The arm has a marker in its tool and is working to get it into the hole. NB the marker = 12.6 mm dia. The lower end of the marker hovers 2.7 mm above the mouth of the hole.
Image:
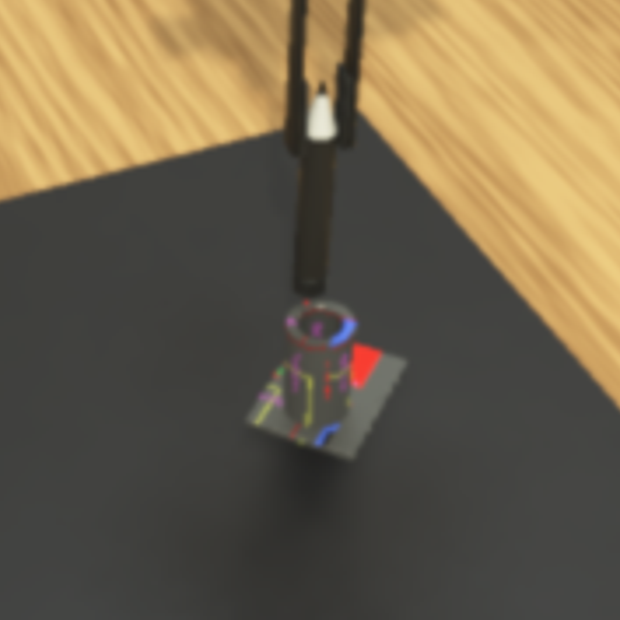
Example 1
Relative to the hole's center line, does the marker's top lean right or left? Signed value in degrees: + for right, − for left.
1
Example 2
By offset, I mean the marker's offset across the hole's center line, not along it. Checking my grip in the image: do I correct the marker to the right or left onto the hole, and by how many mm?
Right, 4.7 mm
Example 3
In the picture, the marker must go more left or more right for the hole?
More right
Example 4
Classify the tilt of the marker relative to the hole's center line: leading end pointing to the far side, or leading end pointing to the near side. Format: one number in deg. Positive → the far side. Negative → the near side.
2
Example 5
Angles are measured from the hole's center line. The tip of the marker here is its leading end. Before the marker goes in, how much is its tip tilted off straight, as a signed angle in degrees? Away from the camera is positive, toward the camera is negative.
+2°
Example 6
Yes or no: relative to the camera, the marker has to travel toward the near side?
Yes
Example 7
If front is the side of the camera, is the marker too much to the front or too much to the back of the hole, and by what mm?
Too much to the back, 15.4 mm.
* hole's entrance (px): (320, 322)
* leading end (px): (309, 288)
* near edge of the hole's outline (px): (320, 338)
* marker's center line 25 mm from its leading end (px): (312, 236)
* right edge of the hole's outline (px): (344, 323)
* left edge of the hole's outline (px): (297, 321)
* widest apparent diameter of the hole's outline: 47 px
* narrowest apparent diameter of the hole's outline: 31 px
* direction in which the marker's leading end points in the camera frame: [-0.02, 0.77, 0.63]
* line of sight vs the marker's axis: 47 degrees
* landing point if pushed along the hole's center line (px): (309, 293)
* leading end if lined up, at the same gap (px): (321, 316)
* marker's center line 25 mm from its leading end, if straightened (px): (311, 234)
